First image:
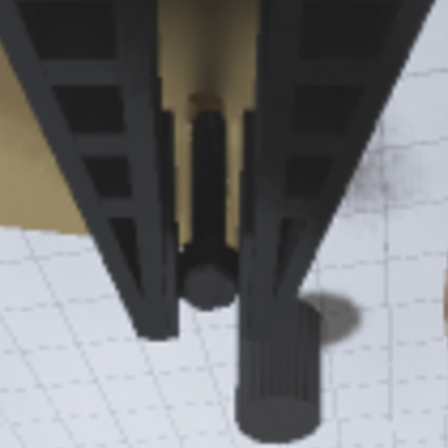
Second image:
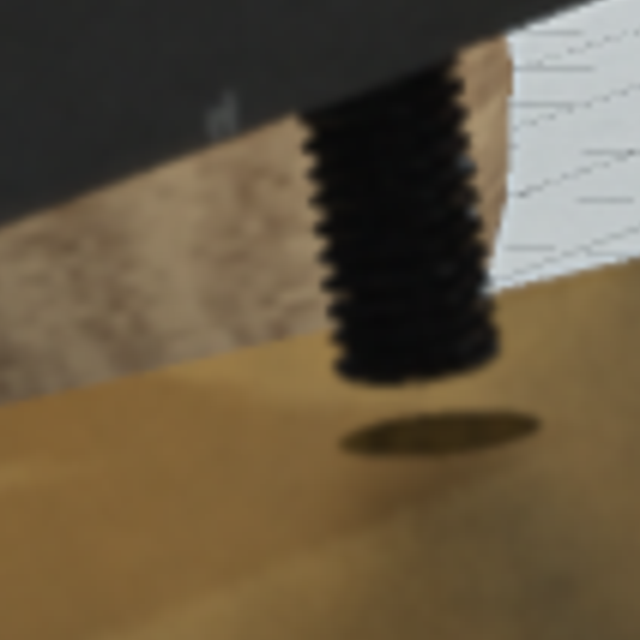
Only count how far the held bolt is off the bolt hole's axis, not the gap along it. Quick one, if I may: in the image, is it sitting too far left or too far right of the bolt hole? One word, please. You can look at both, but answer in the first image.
right
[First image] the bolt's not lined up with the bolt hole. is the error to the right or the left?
to the right
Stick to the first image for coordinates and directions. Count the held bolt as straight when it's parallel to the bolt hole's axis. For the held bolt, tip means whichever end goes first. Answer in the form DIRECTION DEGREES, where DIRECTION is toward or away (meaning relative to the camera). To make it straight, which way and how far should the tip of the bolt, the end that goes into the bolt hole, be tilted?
toward 3
